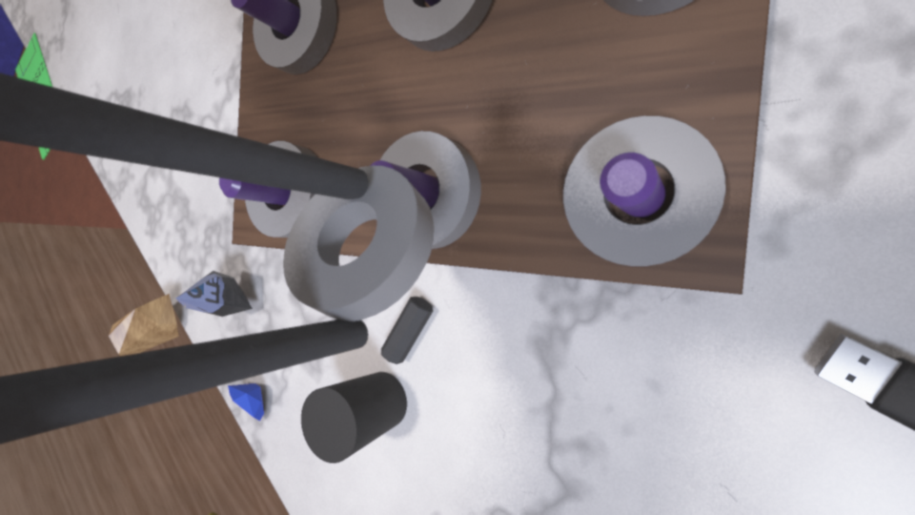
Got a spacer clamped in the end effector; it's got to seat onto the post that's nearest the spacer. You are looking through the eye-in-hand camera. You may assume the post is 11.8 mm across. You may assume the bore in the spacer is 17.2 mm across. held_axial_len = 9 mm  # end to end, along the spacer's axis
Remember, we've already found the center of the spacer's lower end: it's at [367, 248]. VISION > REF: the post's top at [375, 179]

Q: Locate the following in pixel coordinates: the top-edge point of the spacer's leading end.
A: [396, 185]
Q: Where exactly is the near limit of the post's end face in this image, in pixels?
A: [386, 180]
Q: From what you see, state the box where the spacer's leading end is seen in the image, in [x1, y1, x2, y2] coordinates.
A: [307, 185, 434, 321]
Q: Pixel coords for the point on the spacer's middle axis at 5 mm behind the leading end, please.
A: [355, 239]
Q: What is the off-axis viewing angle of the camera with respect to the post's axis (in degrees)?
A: 40
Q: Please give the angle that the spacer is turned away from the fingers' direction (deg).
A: 25
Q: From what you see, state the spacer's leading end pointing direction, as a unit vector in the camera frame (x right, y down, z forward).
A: [0.42, 0.42, 0.80]
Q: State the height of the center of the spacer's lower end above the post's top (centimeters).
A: 1.24
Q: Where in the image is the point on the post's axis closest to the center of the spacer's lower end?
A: [345, 172]
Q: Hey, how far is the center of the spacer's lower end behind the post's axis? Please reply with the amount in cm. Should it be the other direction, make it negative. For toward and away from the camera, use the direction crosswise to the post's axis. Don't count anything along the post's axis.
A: -1.04
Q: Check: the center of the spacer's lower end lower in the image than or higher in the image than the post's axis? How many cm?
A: 1.86 cm lower
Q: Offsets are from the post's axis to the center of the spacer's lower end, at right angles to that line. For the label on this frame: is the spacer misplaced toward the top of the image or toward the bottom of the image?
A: Bottom
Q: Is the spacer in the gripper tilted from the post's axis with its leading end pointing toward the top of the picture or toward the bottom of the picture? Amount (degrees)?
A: 25° down
